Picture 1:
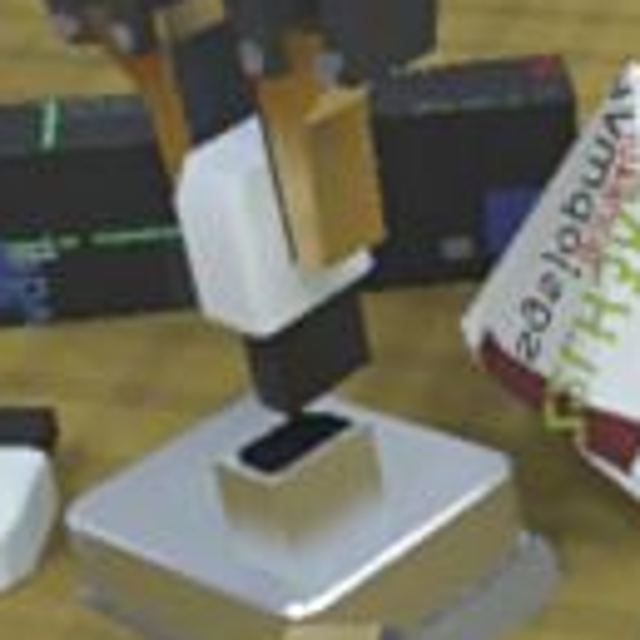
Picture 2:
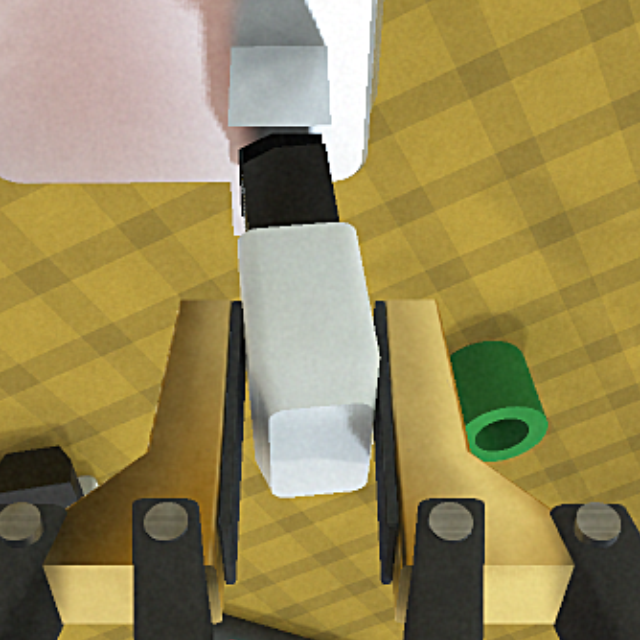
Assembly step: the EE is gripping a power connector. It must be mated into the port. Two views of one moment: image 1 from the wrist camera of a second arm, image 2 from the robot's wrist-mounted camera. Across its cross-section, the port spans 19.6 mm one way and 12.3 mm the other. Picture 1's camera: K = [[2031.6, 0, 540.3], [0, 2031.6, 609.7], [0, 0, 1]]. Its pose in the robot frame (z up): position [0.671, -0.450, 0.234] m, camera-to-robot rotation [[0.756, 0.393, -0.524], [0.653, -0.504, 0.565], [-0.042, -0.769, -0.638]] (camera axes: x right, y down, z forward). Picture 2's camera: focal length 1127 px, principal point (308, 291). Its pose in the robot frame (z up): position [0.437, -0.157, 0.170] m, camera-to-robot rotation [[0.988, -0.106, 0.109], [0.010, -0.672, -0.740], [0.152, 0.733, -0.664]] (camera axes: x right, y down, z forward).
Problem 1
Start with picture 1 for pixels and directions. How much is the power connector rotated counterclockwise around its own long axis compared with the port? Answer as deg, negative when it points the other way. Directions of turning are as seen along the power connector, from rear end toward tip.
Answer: 1

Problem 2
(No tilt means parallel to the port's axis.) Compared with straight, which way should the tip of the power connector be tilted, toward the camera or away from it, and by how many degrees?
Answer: Toward the camera, 6°

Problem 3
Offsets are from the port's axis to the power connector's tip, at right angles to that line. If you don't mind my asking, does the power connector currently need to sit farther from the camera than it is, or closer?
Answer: closer
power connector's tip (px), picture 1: (307, 380)
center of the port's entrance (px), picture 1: (290, 440)
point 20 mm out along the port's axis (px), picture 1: (264, 332)
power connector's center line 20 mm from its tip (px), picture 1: (284, 275)
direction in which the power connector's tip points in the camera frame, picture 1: [0.10, 0.76, 0.65]
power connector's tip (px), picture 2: (283, 194)
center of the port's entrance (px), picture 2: (280, 183)
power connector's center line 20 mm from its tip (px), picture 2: (299, 302)
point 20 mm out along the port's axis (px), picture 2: (280, 279)
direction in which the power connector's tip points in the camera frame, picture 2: [-0.11, -0.77, 0.63]
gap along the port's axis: 8.5 mm
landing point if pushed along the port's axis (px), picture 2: (283, 155)
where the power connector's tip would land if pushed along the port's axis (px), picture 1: (317, 425)
